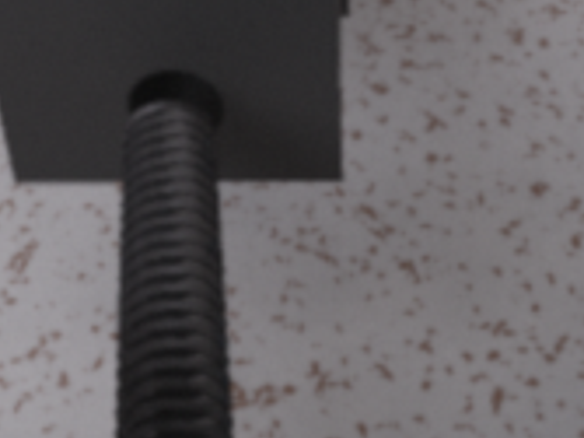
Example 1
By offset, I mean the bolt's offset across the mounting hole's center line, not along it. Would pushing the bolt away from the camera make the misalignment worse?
No
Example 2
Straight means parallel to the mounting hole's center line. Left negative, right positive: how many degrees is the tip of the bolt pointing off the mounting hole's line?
-6°
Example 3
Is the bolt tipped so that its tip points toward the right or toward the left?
Its tip points toward the left.
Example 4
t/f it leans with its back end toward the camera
true
